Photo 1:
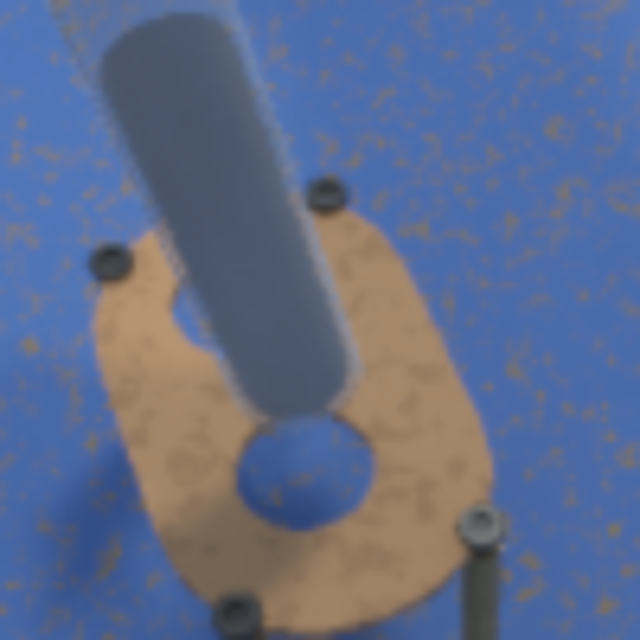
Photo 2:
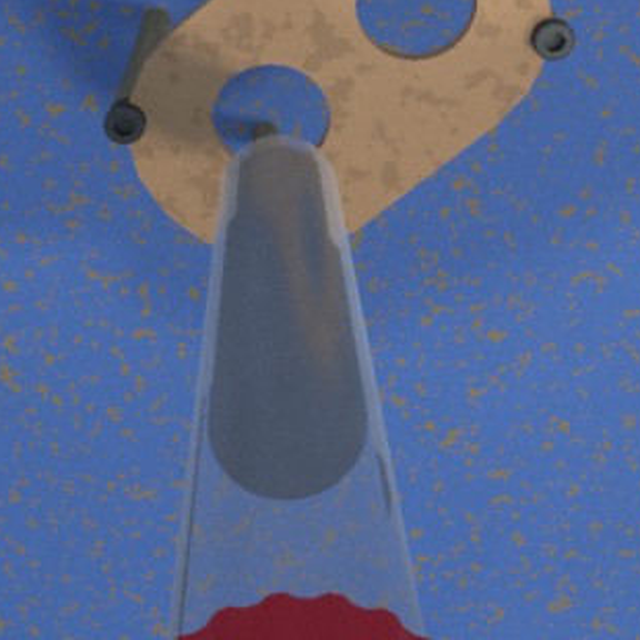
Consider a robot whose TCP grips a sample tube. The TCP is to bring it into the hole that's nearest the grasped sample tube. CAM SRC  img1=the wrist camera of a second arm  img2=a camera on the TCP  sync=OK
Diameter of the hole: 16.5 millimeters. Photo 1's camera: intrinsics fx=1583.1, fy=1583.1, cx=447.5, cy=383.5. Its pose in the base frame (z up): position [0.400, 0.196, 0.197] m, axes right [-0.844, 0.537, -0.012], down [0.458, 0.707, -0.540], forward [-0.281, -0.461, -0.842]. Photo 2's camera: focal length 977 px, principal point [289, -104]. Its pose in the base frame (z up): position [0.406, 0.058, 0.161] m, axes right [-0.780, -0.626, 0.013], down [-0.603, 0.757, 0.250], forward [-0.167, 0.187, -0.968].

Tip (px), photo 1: [298, 382]
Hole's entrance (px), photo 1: [304, 467]
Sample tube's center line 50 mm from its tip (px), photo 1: [152, 26]
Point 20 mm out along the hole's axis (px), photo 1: [288, 373]
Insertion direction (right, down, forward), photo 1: [0.01, 0.54, 0.84]
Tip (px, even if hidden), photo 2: [278, 188]
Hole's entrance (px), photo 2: [271, 119]
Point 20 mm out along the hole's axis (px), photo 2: [270, 198]
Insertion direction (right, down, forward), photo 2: [-0.01, -0.25, 0.97]
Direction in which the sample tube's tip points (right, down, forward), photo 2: [-0.02, -0.09, 1.00]
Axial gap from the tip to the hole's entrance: 17 mm
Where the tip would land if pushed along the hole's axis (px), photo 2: [278, 122]
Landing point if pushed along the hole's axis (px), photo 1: [312, 461]

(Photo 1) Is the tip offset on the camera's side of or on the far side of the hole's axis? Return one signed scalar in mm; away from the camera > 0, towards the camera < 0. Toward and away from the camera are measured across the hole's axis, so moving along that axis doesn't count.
1

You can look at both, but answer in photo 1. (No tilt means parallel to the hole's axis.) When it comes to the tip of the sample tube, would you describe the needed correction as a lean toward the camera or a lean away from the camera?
Away

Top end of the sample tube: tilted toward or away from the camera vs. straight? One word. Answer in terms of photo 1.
away

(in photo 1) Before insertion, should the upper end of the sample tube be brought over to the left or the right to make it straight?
right

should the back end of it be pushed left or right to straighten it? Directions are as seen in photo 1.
right

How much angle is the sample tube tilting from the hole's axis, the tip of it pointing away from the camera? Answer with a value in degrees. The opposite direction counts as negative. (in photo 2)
10

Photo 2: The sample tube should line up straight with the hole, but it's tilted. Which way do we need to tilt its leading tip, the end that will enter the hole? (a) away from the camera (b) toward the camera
b

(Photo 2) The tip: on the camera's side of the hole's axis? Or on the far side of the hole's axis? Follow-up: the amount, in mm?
Far side, 1 mm

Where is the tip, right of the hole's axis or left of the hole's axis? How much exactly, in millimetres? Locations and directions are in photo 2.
Right, 1 mm
